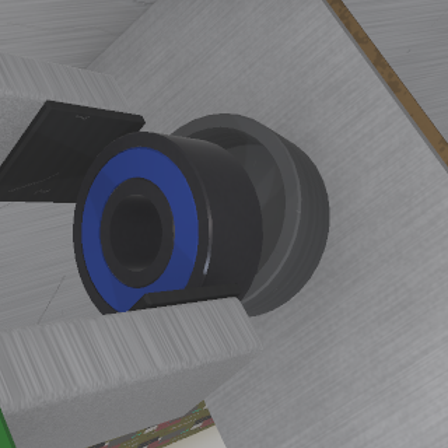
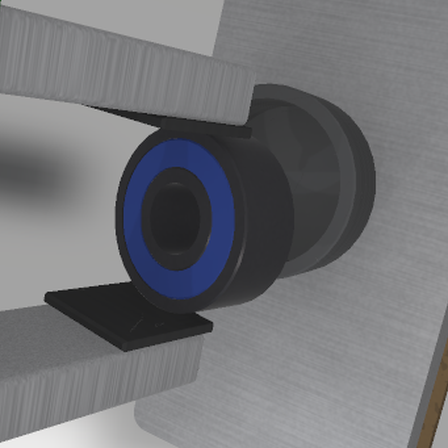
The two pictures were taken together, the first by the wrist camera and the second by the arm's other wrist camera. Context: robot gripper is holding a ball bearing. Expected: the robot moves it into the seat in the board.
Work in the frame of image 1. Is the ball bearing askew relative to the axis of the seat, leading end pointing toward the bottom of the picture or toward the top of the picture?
Up
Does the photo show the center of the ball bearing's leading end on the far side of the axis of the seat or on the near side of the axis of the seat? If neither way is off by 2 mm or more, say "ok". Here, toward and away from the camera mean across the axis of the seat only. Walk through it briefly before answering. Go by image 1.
Image 1: leading end at [189, 232], seat at [207, 211]
Image 2: leading end at [224, 218], seat at [261, 182]
Let g be the gap along the axis, d the offset away from image 1's camera, and s the offset downward in image 1
s ≈ 4.2 mm
In image 1 it looks 1.6 mm out along the axis: 0.57 g + 0.82 d - 0.03 s = 1.6
In image 2 it looks 6.1 mm across the axis (down is positive): -0.89 d + 0.45 s = 6.1
Solving: g = 9.8 mm, d = -4.7 mm
Answer: Near side
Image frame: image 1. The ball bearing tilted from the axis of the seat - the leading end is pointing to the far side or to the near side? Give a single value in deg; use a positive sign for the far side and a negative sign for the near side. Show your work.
Leading end at [189, 232]
10 mm back along its center line: [140, 232]
If it were straight, that would be at [148, 221]
The difference has a component of 6.0 px to the far side
At about 5.6 px/mm, that's 6.0 / 5.6 = 1.1 mm
Its rear end leans asin(1.1 / 10) = 6° that way, so its leading end points to the near side
Answer: -6
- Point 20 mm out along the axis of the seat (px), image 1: [131, 184]
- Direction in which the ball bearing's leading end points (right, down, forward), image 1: [0.60, -0.01, 0.80]
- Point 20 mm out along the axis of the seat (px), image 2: [200, 179]
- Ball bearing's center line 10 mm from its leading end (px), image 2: [178, 218]
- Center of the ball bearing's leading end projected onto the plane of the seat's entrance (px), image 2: [252, 216]
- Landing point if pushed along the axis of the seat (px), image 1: [222, 242]
